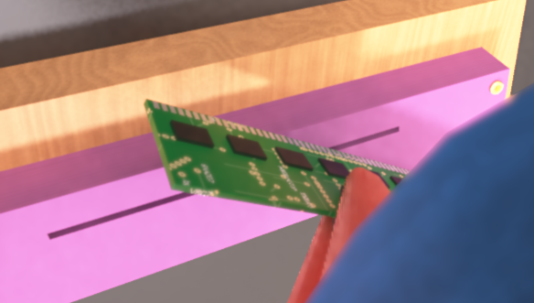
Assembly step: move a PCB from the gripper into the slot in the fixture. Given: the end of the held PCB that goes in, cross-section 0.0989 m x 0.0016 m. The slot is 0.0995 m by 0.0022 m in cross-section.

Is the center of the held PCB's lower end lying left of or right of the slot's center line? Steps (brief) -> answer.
Leading end at [312, 146], slot at [245, 176]
Gap along the axis ≈ 0.5 mm
Pushed straight in, it lands at [312, 145]
Its miss has a component of 73.7 px right
Scale that way ≈ 3.53 px/mm
Offset = 73.7 / 3.53 = 20.9 mm
=> Right

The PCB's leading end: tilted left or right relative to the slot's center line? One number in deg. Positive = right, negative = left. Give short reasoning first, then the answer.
Leading end at [312, 146]
10 mm back along its center line: [326, 165]
If it were straight, that would be at [325, 166]
The difference has a component of 1.7 px right
At about 3.59 px/mm, that's 1.7 / 3.59 = 0.5 mm
Its tail end leans asin(0.5 / 10) = 3° that way, so its leading end points left
=> -3

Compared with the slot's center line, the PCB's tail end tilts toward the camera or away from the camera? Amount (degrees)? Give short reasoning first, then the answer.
Leading end at [312, 146]
10 mm back along its center line: [326, 165]
If it were straight, that would be at [325, 166]
The difference has a component of 0.8 px toward the camera
At about 2.53 px/mm, that's 0.8 / 2.53 = 0.3 mm
Its tail end leans asin(0.3 / 10) = 2° that way, so its leading end points away from the camera
=> Toward, 2°

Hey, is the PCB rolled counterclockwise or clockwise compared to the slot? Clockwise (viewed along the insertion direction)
Clockwise

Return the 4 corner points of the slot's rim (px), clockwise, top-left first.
[55, 231], [393, 127], [393, 133], [58, 237]

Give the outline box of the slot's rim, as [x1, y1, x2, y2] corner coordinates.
[55, 127, 393, 237]

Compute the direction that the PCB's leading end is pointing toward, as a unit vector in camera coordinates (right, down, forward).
[-0.49, -0.47, 0.74]

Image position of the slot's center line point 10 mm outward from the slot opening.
[254, 198]
